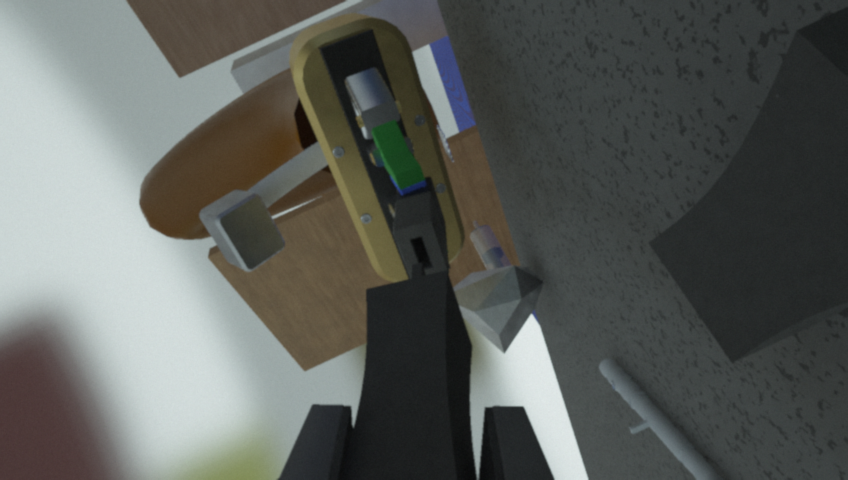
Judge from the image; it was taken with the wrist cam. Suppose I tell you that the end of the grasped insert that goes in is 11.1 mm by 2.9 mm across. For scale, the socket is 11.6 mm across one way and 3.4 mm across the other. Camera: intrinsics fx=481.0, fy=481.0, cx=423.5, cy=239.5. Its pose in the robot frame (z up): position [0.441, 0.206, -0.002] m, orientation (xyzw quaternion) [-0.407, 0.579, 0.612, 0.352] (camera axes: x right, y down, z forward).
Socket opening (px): [421, 253]
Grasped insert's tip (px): [422, 277]
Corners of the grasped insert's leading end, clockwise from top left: [412, 264], [421, 262], [431, 289], [422, 291]
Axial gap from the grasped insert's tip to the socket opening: 0.90 cm
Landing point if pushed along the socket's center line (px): [422, 260]
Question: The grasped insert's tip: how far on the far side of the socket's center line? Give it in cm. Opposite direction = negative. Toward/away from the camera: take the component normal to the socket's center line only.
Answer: 0.26
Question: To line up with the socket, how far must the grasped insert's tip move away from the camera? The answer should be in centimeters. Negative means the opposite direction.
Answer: -0.26
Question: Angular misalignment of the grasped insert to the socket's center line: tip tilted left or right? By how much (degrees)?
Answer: Right, 1 degree
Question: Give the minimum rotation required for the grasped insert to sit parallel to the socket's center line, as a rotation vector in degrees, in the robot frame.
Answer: [0, 0, 0]
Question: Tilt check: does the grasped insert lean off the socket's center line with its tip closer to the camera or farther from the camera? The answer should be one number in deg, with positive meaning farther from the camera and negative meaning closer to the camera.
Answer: 0
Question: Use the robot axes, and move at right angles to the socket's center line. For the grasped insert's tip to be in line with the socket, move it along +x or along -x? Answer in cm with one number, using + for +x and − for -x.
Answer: 0.21
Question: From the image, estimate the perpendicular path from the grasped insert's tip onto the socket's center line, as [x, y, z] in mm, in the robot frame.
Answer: [2.1, -1.2, -0.8]
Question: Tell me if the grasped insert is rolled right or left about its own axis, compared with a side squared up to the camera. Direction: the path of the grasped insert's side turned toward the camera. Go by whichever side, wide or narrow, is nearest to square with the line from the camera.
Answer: Left
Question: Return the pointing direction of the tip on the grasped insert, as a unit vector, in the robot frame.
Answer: [0.40, 0.89, -0.24]
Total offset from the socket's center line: 0.26 cm
